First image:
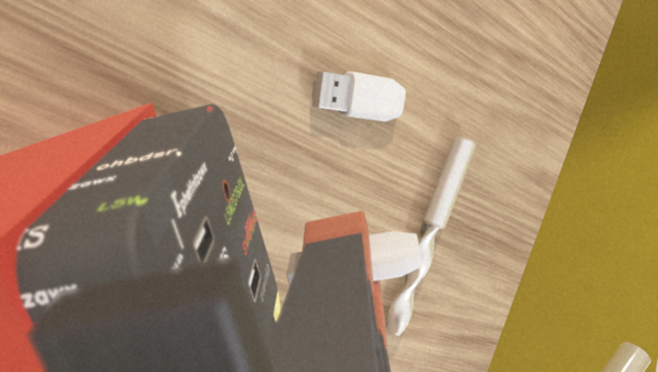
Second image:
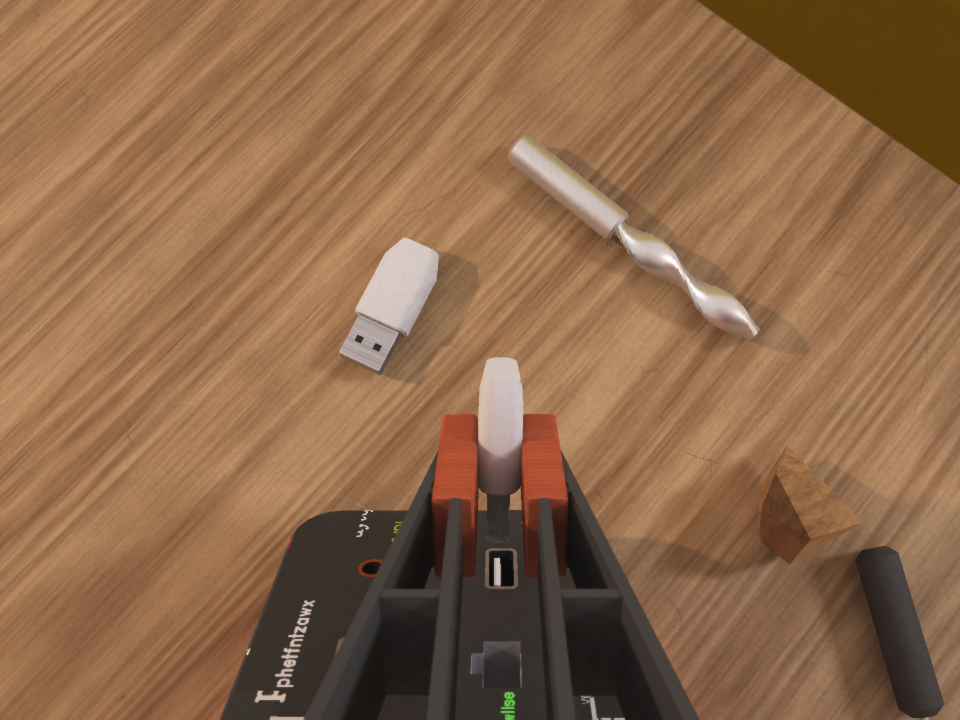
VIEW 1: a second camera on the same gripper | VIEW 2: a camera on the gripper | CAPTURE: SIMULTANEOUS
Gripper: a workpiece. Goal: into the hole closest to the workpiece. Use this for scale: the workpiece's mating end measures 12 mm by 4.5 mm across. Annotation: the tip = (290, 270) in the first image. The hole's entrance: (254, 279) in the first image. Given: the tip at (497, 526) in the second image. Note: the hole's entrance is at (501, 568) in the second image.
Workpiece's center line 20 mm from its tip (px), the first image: (361, 259)
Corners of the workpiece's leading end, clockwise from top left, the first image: (290, 252), (293, 266), (289, 288), (286, 274)
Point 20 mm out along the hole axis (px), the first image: (324, 266)
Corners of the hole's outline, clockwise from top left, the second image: (489, 550), (513, 550), (514, 586), (488, 586)
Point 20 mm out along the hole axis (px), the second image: (500, 486)
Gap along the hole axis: 10.4 mm
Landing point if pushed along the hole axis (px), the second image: (497, 567)
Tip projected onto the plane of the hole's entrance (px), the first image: (254, 277)
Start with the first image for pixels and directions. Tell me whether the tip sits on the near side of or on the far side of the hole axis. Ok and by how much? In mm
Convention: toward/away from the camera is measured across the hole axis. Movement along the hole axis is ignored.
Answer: 0.2 mm to the near side
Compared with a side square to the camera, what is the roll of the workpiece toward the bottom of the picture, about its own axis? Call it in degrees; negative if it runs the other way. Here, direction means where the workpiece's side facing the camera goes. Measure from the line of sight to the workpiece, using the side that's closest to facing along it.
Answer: 29
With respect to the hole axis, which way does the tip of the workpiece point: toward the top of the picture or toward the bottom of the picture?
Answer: Up
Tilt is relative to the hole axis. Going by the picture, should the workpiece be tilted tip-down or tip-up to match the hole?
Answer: tip-down
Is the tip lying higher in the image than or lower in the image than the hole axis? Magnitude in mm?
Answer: 0.8 mm higher
